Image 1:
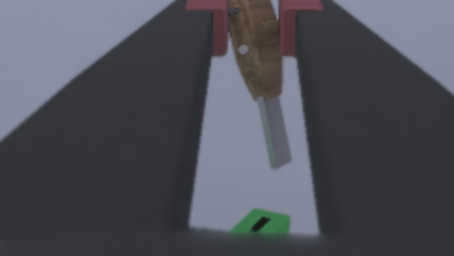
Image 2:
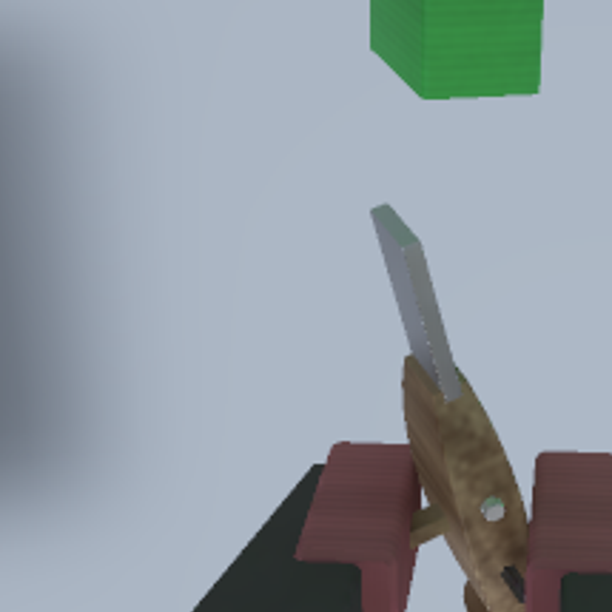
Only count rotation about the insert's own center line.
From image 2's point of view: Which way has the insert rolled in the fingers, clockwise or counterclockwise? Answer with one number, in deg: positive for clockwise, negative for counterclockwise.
-28

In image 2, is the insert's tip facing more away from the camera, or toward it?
toward

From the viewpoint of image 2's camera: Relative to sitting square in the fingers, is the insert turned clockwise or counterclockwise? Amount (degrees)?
counterclockwise, 28 degrees
